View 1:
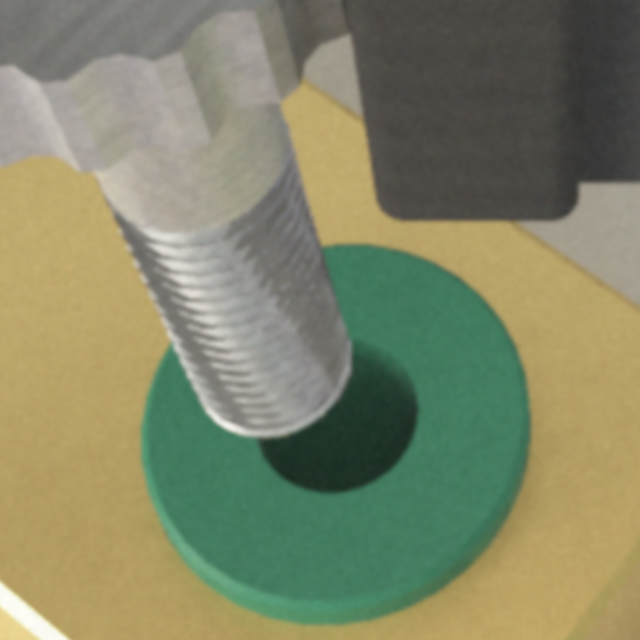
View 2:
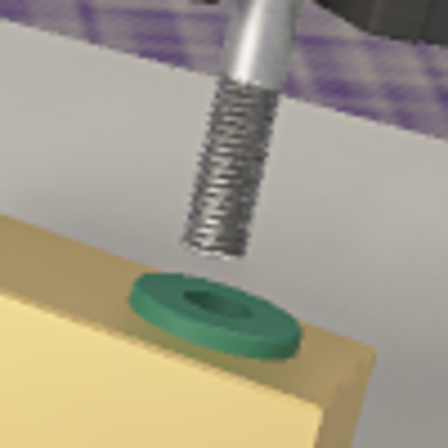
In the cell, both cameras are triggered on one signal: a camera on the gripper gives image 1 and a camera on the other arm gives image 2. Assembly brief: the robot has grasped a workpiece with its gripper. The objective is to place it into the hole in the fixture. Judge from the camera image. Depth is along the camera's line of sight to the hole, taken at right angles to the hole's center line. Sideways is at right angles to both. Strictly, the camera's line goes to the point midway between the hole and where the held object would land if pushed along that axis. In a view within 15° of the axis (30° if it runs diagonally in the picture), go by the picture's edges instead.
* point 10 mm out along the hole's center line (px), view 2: [239, 227]
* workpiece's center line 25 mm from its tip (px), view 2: [256, 52]
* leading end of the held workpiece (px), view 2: [212, 249]

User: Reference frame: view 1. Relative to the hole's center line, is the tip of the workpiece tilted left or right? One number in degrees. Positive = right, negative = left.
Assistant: 1.8

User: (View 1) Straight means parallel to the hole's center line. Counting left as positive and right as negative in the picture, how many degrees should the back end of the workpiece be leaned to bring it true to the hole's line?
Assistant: -1.8°

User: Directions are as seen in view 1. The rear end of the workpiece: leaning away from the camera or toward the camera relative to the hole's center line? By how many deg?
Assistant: away, 1.4°

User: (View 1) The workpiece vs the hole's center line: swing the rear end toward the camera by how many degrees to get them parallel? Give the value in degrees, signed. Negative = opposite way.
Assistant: 1.4
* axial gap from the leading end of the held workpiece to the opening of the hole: 7 mm
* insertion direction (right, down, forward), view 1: [-0.05, 0.58, 0.82]
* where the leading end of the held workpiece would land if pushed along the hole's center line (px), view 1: [288, 416]
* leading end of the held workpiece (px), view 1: [273, 366]
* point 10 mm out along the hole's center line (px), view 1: [318, 337]
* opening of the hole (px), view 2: [218, 304]
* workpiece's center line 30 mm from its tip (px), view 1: [152, 39]
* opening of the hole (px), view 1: [336, 414]
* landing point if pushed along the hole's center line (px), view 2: [199, 301]

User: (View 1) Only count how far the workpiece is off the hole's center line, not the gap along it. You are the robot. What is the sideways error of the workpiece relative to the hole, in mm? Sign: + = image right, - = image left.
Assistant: -2 mm

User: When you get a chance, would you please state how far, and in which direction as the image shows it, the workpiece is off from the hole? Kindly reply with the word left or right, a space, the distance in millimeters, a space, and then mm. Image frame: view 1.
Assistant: left 2 mm
